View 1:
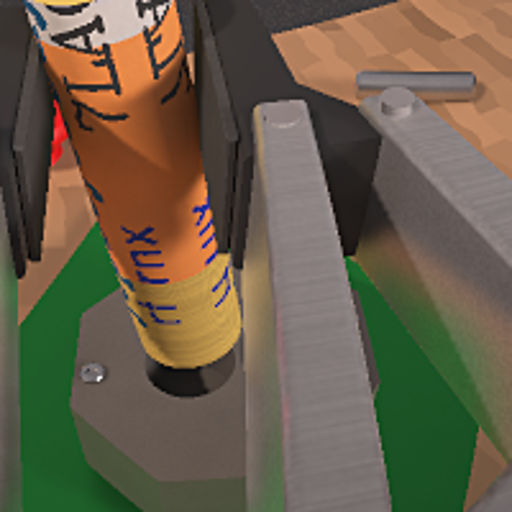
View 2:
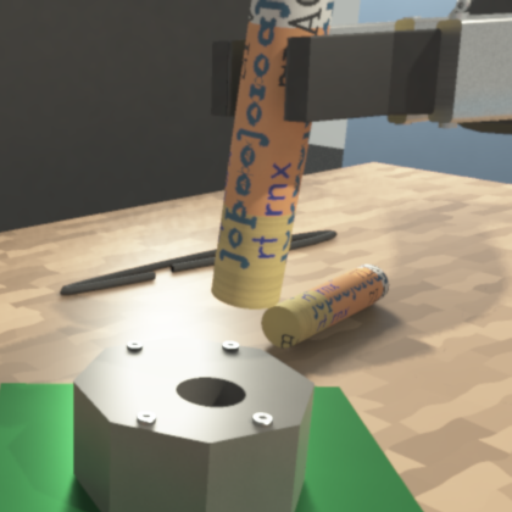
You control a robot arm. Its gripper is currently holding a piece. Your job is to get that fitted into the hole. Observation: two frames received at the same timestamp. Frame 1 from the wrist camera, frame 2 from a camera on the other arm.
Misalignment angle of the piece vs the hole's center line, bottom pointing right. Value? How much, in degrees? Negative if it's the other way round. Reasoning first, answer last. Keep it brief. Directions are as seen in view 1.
Bottom at (190,327)
50 mm back along its center line: (148,176)
If it were straight, that would be at (182,171)
The difference has a component of 34.6 px left
At about 5.69 px/mm, that's 34.6 / 5.69 = 6.1 mm
Its back end leans asin(6.1 / 50) = 7° that way, so its bottom points right
So: 7
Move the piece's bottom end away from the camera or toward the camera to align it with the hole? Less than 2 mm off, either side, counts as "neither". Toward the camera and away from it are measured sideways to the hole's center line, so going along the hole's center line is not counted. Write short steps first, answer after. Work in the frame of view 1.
View 1: bottom at (190,327), hole at (190,362)
View 2: bottom at (244,294), hole at (210,391)
Let g be the gap along the axis, d the offset away from view 1's camera, and s the offset to the right in view 1
s ≈ 0.6 mm
In view 1 it looks 8.2 mm out along the axis: 0.53 g + 0.85 d = 8.2
In view 2 it looks 33.0 mm out along the axis: 0.9 g - 0.25 d + 0.37 s = 33.0
Solving: g = 33.3 mm, d = -11.1 mm
So: Away
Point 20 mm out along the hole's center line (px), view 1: (188,321)
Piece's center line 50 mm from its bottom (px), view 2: (268,147)
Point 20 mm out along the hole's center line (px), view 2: (213,337)
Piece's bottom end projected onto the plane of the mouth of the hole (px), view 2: (238,385)
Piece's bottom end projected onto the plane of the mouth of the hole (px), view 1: (193,396)
